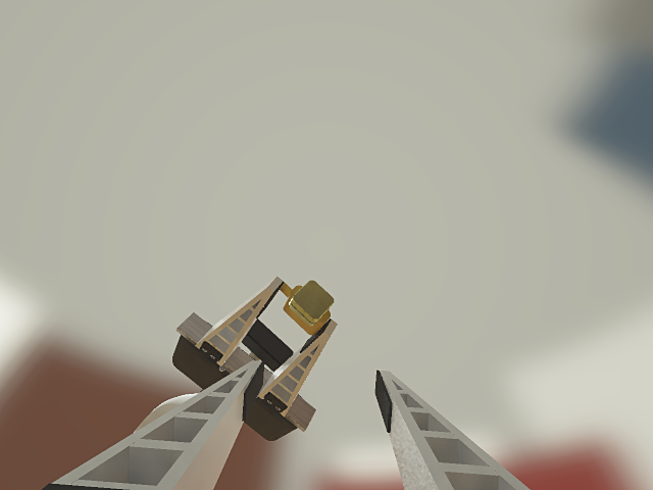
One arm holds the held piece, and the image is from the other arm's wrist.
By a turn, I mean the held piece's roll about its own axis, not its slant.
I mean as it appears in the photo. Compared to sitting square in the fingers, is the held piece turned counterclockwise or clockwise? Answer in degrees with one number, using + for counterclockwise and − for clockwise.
-7.2
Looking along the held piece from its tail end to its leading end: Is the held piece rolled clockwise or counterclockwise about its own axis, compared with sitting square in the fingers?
counterclockwise
